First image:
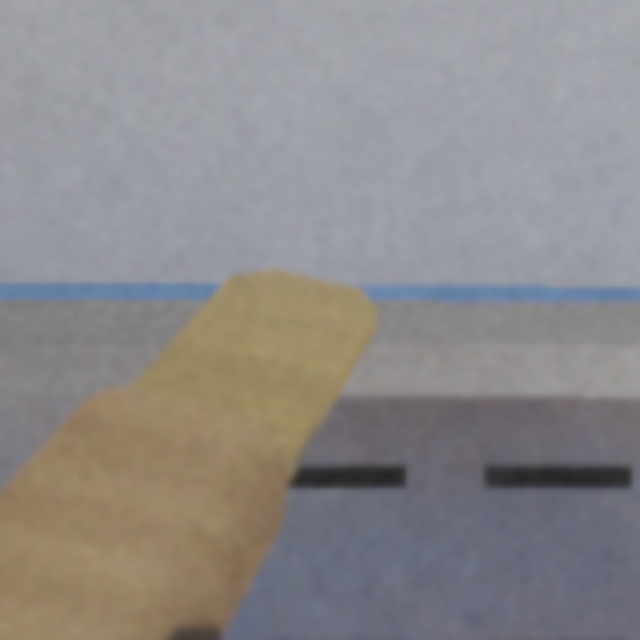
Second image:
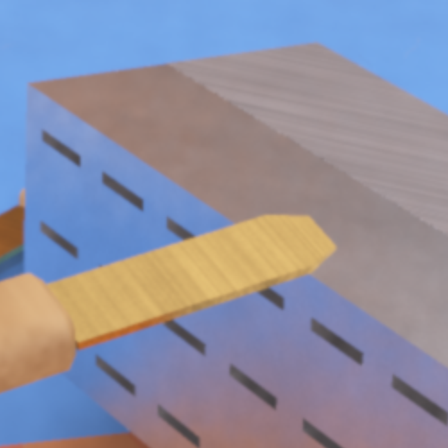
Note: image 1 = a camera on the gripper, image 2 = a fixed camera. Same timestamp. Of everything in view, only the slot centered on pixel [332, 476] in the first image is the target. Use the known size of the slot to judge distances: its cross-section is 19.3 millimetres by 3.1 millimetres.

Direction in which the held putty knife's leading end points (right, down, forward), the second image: [0.84, -0.32, 0.44]
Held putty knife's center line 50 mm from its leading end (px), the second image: (101, 304)
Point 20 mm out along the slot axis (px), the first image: (308, 516)
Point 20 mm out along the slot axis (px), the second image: (257, 359)
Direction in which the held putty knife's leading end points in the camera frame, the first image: [0.07, -0.45, 0.89]
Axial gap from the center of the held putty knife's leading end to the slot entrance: 0.0062 m
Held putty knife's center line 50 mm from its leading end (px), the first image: (211, 429)
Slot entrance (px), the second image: (336, 341)
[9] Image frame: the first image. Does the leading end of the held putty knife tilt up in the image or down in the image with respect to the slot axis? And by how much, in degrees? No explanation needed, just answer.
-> Up, 9 deg
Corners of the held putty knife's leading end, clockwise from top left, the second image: (308, 216), (335, 245), (335, 249), (308, 220)
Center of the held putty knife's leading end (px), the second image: (322, 232)
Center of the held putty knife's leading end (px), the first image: (317, 282)
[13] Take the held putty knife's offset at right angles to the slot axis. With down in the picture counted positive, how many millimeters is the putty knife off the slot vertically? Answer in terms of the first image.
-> -26.1 mm
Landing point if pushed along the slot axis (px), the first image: (325, 276)
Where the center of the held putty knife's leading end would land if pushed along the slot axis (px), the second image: (347, 228)
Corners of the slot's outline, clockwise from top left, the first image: (258, 465), (405, 465), (405, 488), (259, 487)
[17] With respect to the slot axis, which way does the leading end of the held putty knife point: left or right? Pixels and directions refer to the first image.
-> Right
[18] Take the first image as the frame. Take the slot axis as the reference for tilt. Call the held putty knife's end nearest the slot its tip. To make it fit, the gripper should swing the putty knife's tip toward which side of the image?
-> Left
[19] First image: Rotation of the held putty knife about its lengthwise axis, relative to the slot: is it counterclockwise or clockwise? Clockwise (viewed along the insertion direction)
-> Clockwise
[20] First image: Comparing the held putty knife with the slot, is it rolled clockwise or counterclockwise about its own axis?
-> Clockwise
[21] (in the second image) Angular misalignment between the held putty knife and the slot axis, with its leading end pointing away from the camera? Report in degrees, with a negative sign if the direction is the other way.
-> -8
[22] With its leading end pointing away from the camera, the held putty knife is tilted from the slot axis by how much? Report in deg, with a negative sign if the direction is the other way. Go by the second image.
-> -8
